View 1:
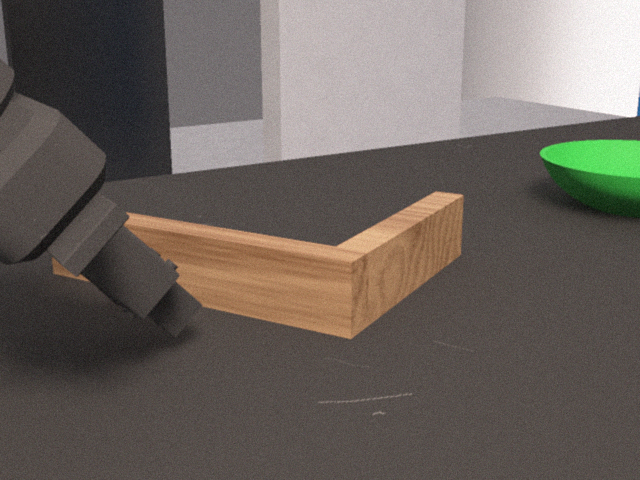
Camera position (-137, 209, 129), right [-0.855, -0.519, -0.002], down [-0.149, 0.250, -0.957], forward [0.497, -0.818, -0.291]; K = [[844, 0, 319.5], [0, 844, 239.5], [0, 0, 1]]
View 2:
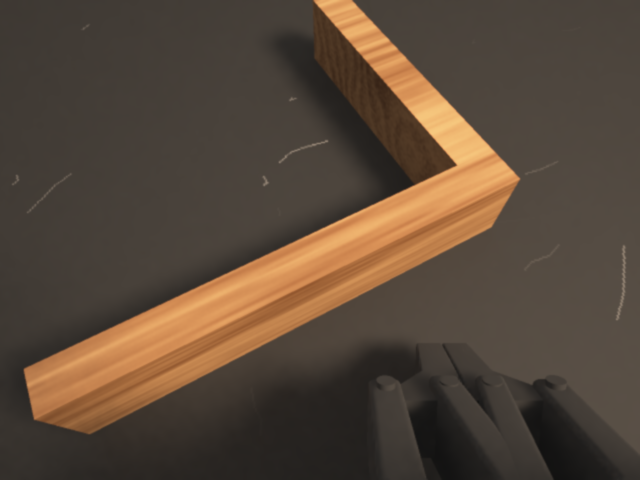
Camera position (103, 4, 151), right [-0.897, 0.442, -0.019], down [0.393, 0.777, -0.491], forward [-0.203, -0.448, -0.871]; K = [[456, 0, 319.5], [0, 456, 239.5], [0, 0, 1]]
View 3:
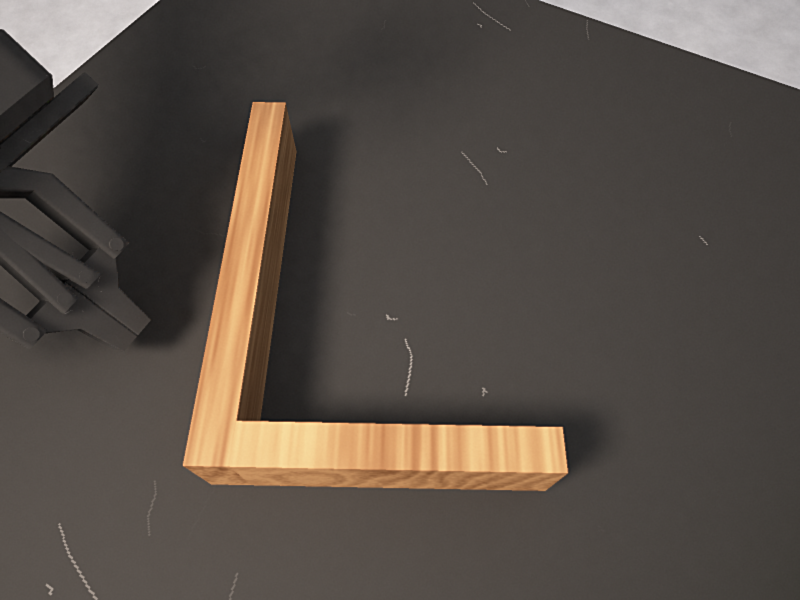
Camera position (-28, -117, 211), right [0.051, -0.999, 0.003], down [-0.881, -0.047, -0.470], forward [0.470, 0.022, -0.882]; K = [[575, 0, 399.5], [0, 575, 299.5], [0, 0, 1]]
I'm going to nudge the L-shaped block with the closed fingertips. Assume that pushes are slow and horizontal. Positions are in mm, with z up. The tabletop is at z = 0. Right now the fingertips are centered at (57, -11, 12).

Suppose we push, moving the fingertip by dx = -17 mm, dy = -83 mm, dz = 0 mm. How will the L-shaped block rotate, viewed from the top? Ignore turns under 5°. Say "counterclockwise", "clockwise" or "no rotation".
counterclockwise

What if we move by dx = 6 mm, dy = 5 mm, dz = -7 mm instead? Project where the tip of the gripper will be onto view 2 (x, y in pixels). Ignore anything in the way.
(427, 395)

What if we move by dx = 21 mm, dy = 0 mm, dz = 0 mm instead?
(379, 399)
